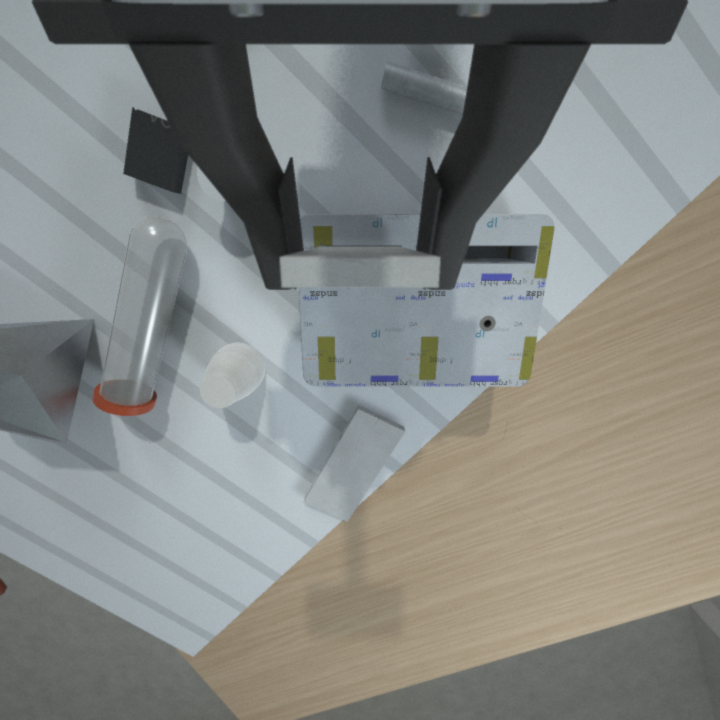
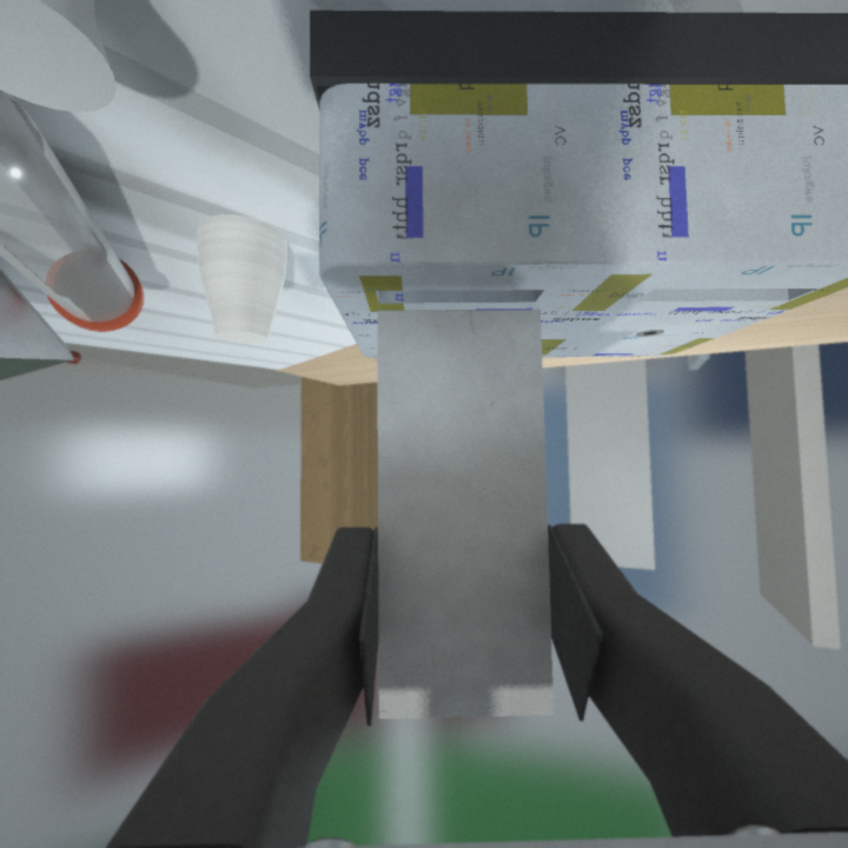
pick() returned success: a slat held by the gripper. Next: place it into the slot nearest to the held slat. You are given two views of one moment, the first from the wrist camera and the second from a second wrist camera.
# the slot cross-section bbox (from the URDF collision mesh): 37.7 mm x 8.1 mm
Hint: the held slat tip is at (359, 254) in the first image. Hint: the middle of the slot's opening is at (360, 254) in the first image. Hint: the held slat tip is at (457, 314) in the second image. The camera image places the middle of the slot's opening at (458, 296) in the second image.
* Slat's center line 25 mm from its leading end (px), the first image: (359, 257)
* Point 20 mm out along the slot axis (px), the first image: (360, 257)
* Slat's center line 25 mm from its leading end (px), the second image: (459, 422)
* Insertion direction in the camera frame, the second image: [-0.01, -1.00, 0.07]
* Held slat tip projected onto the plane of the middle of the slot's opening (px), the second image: (457, 296)
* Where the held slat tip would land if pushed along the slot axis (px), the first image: (359, 253)

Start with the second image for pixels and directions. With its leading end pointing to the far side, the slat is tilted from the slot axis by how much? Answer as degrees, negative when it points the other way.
0

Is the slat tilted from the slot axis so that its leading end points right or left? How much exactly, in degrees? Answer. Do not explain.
0°

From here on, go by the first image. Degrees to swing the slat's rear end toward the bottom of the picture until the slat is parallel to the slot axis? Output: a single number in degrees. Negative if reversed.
0
